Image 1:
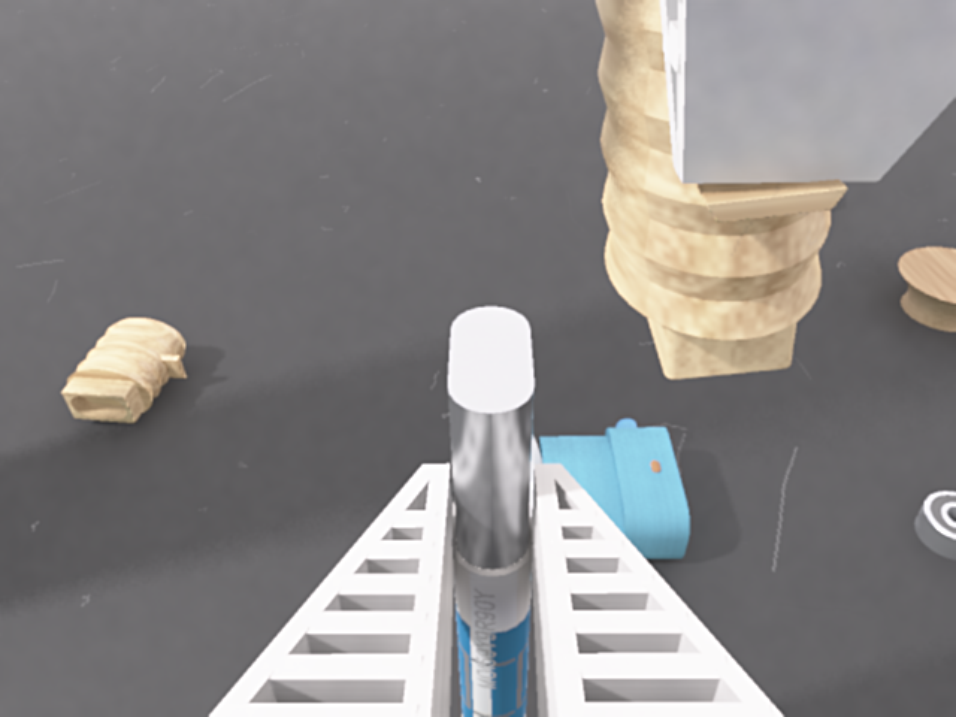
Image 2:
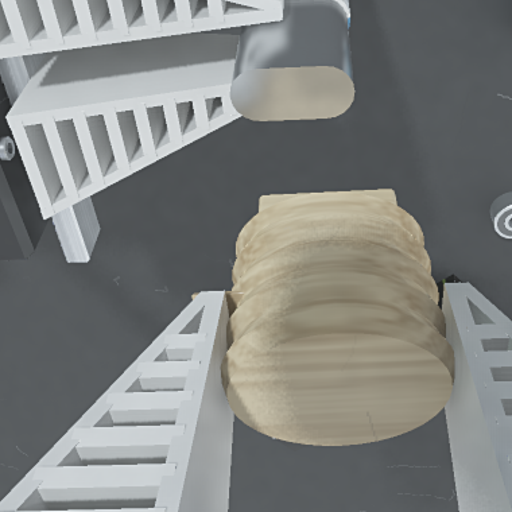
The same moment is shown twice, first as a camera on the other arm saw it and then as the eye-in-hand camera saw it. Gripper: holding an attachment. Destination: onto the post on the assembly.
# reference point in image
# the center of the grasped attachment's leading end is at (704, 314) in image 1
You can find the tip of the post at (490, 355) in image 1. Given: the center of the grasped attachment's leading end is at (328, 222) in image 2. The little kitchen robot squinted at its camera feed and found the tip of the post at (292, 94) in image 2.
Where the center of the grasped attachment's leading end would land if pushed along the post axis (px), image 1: (701, 328)
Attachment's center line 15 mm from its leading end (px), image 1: (709, 212)
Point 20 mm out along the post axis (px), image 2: (289, 158)
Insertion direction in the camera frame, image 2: [0.00, -0.61, 0.79]
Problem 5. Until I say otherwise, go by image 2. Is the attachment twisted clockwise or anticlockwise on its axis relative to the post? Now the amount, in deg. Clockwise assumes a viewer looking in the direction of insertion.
0.0 degrees
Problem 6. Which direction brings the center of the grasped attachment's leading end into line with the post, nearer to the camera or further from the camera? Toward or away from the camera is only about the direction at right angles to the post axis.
Nearer
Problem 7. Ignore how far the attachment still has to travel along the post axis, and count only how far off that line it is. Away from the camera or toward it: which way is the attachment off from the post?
away
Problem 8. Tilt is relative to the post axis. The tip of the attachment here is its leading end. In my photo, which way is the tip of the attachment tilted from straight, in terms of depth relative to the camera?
Away from the camera
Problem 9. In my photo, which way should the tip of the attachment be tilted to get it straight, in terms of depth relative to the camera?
Toward the camera
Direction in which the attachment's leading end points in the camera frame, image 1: [0.13, 0.79, 0.60]
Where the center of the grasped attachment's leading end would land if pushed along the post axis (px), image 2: (327, 215)
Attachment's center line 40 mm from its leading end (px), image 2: (338, 370)
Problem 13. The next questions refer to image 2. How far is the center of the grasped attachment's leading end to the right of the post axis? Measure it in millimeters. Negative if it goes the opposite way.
6.7
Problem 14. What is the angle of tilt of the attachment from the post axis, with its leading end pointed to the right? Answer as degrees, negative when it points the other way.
-0.9
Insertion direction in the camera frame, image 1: [0.02, 0.79, 0.62]
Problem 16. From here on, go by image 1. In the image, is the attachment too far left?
No
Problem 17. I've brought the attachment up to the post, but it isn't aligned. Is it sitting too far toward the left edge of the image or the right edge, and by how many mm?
The right edge, 27.2 mm
